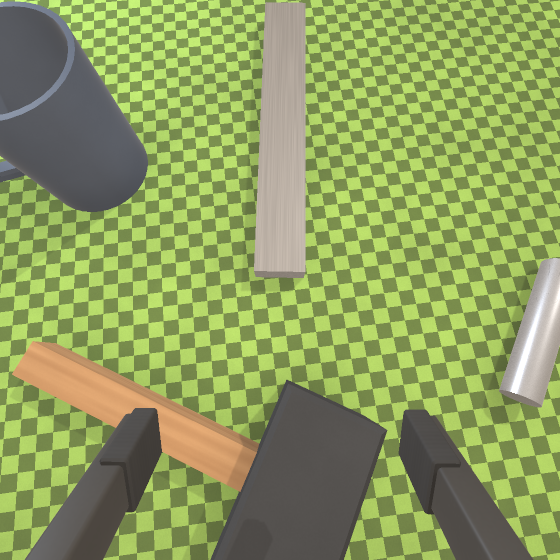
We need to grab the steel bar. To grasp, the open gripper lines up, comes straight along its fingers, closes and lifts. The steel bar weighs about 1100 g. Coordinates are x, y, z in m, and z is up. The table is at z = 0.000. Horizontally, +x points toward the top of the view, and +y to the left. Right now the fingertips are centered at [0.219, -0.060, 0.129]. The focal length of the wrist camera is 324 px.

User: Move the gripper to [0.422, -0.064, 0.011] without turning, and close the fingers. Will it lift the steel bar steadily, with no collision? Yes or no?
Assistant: Yes

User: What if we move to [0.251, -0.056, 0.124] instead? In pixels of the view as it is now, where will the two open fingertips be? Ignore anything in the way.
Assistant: [164, 319] and [375, 320]

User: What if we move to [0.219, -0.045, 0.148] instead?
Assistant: [65, 448] and [368, 449]
